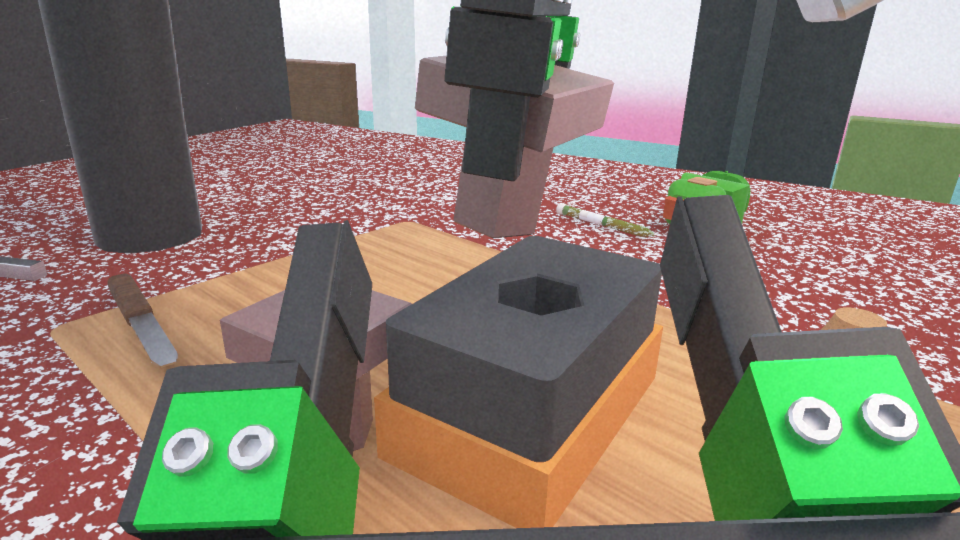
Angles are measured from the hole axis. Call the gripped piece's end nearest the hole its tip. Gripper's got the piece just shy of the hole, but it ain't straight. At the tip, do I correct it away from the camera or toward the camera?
Toward

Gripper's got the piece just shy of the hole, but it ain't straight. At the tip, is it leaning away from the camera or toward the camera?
Away

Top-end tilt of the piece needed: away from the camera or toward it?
The top end needs tilting 5° away from the camera.

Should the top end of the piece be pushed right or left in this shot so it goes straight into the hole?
Left.

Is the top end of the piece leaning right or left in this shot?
Right.

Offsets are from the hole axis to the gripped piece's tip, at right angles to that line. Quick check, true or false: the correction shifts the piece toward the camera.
True

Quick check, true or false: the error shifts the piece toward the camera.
False

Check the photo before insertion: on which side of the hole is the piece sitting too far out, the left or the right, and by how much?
The left, 20.0 mm

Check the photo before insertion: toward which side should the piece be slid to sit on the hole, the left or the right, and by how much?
The right, 20.0 mm

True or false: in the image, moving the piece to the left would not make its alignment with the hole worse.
False
